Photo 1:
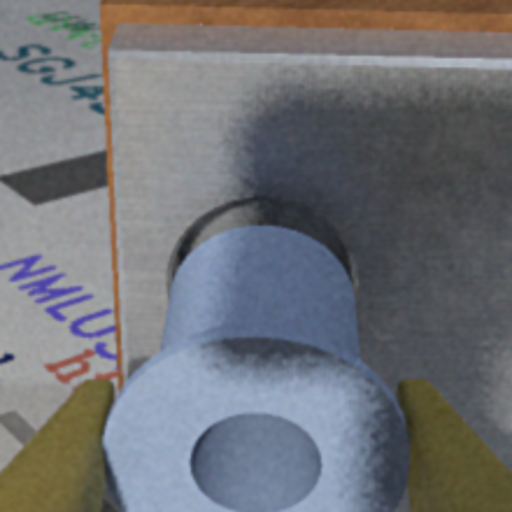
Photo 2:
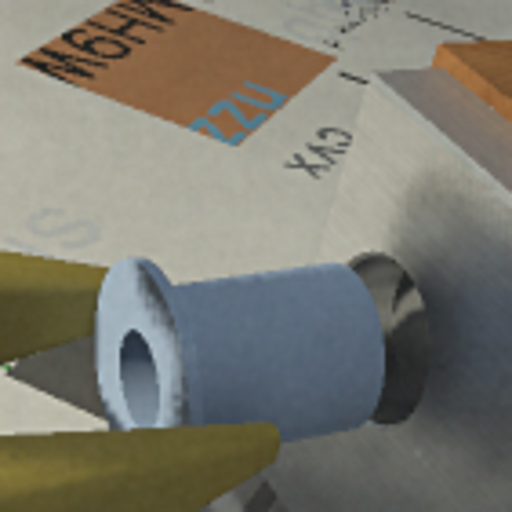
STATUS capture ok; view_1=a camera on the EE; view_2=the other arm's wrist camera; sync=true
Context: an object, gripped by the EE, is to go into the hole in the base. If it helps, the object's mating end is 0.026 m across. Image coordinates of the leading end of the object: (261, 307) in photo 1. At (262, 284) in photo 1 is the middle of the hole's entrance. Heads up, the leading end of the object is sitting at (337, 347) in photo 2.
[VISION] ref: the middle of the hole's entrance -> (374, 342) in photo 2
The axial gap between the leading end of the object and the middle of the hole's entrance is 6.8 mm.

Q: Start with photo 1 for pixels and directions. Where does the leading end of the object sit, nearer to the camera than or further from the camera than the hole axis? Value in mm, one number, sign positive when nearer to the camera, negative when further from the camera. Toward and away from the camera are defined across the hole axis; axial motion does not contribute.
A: 0.1
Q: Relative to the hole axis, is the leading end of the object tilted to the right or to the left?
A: right
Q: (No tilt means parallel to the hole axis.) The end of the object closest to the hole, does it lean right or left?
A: It leans right.
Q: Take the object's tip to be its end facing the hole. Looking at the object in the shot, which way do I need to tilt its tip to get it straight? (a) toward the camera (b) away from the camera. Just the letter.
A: b
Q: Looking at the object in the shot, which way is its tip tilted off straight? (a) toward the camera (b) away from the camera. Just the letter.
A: a
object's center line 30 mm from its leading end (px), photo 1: (256, 443)
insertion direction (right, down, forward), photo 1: [0.00, -0.51, 0.86]
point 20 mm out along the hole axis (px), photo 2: (265, 359)
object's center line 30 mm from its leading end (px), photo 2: (163, 377)
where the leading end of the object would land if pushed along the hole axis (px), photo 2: (374, 341)
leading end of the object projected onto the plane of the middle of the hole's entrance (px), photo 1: (261, 284)
